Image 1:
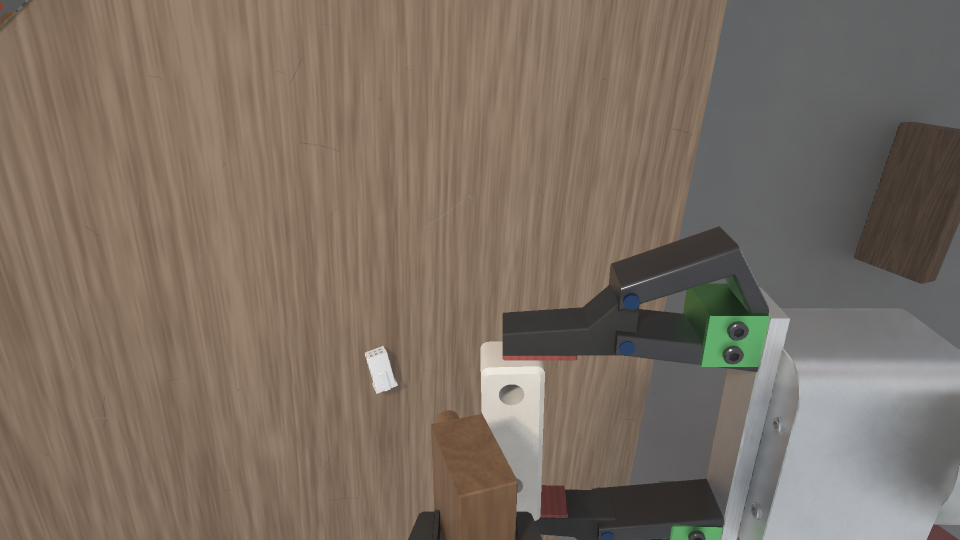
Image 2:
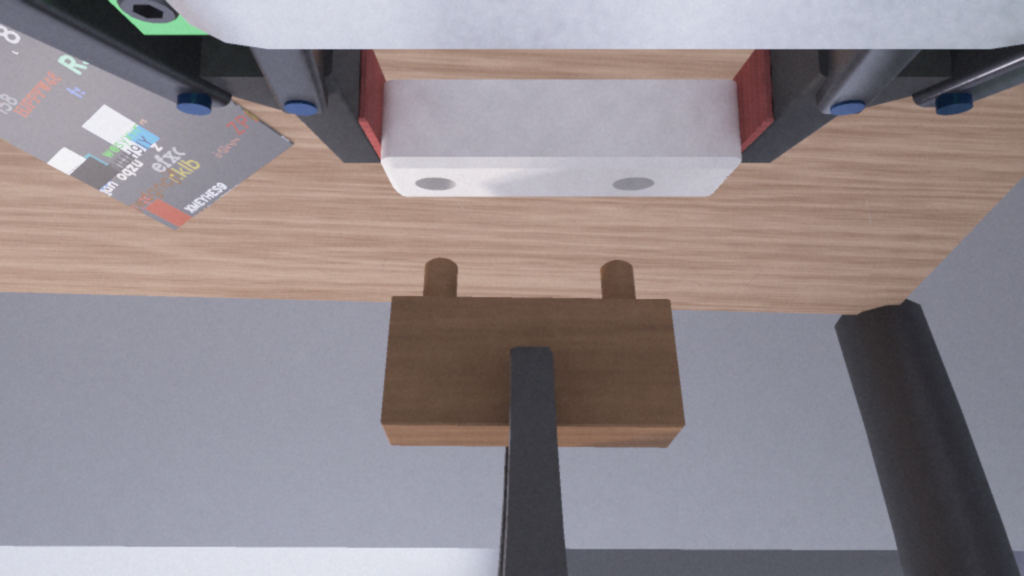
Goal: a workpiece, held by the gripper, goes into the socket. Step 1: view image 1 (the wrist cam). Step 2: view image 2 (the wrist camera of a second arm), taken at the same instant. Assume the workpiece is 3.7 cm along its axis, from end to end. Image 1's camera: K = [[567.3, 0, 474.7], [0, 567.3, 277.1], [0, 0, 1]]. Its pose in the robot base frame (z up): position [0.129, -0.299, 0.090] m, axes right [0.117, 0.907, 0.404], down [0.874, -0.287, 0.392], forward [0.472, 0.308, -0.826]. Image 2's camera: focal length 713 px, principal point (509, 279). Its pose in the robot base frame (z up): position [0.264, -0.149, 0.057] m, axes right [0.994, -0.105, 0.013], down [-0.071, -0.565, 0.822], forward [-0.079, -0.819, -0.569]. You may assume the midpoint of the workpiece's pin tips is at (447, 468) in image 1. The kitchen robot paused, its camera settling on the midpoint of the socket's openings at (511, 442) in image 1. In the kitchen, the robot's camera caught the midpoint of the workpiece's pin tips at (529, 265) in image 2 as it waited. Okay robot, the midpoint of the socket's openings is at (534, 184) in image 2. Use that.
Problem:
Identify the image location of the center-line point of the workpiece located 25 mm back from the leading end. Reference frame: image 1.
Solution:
(473, 535)
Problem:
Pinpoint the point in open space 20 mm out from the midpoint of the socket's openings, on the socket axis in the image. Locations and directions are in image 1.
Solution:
(515, 491)
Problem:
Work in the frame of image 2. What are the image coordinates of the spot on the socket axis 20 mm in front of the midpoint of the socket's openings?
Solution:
(535, 289)
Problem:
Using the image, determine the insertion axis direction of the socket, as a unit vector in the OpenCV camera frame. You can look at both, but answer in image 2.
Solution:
[0.00, -0.98, 0.19]
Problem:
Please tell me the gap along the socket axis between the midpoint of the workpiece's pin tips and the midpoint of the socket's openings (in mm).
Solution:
11 mm
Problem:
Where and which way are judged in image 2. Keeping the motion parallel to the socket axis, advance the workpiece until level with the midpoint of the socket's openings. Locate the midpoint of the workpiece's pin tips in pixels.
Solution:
(528, 213)
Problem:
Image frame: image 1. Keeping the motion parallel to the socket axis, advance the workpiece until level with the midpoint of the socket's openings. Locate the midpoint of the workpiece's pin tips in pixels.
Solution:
(449, 442)
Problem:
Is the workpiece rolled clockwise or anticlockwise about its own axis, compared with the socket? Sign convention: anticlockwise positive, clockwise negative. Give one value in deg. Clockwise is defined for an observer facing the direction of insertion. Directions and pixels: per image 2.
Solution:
-1
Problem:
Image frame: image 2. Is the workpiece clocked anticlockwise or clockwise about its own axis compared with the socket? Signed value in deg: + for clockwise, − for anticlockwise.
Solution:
1
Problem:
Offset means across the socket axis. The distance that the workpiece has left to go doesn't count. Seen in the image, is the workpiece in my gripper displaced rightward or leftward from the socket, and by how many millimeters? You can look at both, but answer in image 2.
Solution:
Leftward, 1 mm
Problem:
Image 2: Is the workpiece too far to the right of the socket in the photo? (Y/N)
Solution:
N
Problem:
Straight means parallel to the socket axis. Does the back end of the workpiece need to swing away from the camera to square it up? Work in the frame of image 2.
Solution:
Yes
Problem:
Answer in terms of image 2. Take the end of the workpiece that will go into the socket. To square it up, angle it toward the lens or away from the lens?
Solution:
Toward the lens
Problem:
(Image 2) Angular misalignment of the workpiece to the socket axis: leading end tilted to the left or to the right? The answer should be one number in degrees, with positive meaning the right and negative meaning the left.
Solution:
-1
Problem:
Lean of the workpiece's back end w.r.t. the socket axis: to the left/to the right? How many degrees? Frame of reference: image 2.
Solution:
right, 1°
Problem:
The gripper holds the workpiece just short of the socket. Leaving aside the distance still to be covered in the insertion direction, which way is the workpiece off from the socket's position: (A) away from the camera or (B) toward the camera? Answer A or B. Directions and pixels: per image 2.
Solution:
A
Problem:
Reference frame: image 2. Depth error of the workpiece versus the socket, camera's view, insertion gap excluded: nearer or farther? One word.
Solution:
farther
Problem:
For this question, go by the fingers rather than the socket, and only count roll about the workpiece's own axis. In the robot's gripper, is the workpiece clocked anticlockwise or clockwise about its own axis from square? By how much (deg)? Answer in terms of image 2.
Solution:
0°
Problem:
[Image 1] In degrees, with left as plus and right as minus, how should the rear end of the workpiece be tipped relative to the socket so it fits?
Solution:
+18°
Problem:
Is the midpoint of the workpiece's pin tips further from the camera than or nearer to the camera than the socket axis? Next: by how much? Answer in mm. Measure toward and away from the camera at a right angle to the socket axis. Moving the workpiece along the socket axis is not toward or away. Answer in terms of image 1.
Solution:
0 mm
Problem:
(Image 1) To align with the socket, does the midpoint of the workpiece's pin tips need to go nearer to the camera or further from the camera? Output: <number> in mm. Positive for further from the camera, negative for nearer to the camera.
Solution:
0
